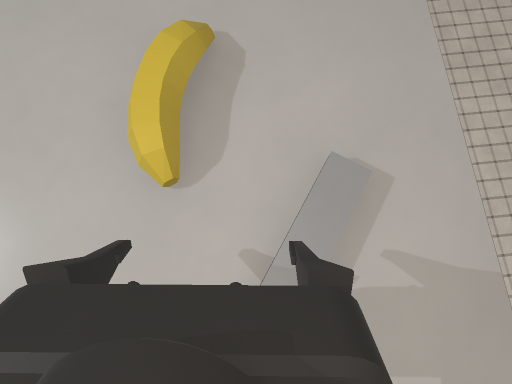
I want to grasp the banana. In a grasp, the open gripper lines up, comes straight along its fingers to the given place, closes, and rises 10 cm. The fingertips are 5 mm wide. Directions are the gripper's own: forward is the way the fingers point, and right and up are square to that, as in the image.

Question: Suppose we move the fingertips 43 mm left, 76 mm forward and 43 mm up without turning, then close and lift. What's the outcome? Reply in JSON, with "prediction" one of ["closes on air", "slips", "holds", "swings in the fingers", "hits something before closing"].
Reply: {"prediction": "holds"}

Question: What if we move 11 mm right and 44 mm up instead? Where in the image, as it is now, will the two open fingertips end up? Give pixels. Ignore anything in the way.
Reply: [141, 157] and [317, 158]

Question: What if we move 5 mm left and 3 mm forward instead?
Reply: [124, 240] and [278, 241]

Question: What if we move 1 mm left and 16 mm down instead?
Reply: [134, 269] and [286, 271]

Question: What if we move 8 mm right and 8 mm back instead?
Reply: [141, 252] and [306, 253]

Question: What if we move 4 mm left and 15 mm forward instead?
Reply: [134, 229] and [278, 230]

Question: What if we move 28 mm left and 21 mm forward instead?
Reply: [97, 223] and [236, 224]

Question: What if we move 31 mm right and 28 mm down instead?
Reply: [197, 289] and [345, 291]
